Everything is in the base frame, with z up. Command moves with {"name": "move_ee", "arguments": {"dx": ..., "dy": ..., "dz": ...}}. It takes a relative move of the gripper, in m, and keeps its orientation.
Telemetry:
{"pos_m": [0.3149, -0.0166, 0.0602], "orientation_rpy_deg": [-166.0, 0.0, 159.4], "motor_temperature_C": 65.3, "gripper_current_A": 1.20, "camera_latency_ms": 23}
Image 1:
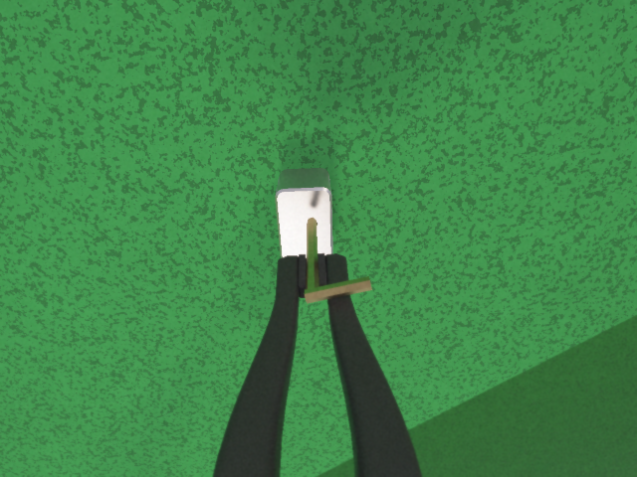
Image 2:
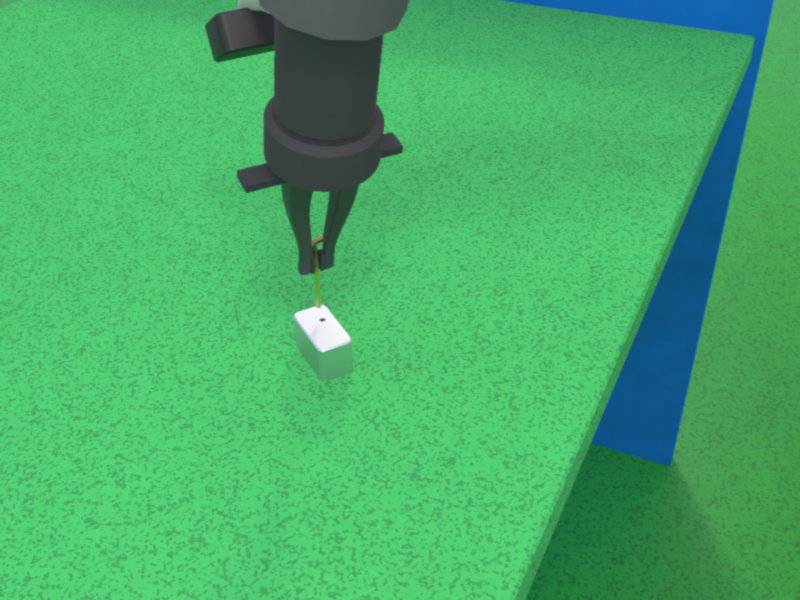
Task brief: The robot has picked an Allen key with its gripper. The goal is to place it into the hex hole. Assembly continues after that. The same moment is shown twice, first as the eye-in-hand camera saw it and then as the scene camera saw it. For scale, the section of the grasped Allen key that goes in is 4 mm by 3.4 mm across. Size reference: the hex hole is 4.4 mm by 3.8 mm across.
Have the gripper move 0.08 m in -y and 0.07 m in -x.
{"name": "move_ee", "arguments": {"dx": -0.0700, "dy": -0.0800, "dz": 0.0000}}
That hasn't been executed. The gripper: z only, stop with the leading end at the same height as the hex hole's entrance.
{"name": "move_ee", "arguments": {"dx": 0.0000, "dy": 0.0000, "dz": -0.0069}}
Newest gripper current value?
1.20 A
